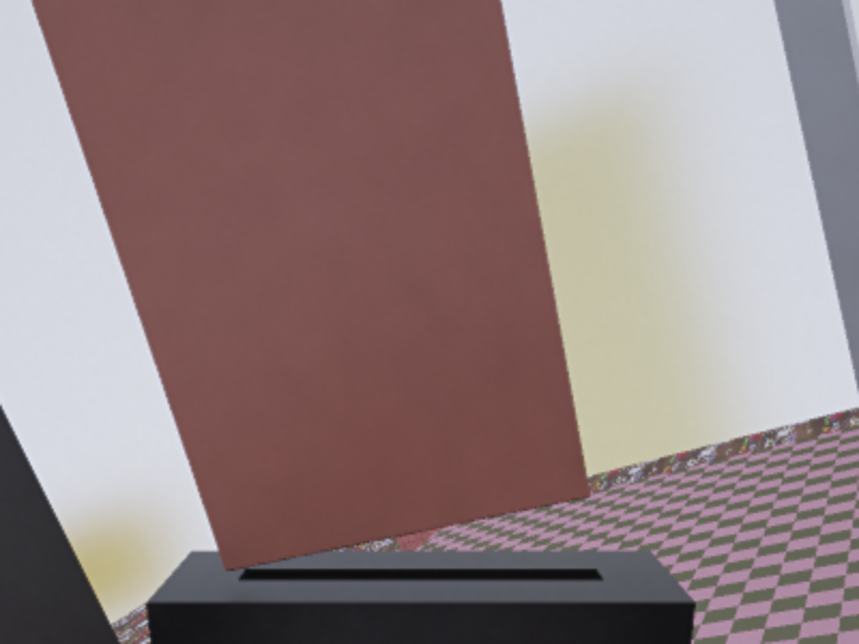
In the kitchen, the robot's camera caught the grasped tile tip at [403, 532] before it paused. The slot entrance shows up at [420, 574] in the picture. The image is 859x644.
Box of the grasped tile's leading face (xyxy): [225, 489, 591, 572]
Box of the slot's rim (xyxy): [237, 569, 603, 580]
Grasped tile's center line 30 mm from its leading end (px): [308, 166]
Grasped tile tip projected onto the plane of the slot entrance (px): [403, 591]
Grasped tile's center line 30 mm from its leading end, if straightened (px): [401, 156]

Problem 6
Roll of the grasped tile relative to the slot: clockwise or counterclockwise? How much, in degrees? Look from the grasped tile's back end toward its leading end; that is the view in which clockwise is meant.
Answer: Clockwise, 6°

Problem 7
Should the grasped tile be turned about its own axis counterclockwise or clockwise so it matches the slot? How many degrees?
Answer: Counterclockwise, 6°

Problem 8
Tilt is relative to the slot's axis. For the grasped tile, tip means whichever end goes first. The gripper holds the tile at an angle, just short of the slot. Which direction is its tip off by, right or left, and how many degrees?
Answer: Right, 14 degrees

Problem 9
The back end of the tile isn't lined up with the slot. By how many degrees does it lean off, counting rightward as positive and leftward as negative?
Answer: -14°

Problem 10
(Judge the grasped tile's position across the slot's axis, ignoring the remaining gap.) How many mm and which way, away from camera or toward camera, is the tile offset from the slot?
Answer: 5.4 mm toward the camera.

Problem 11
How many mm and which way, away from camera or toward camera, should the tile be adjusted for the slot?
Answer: 5.4 mm away from the camera.

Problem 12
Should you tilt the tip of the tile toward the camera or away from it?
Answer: toward

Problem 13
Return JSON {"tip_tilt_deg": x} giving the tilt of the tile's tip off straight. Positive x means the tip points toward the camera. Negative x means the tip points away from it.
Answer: {"tip_tilt_deg": -3}
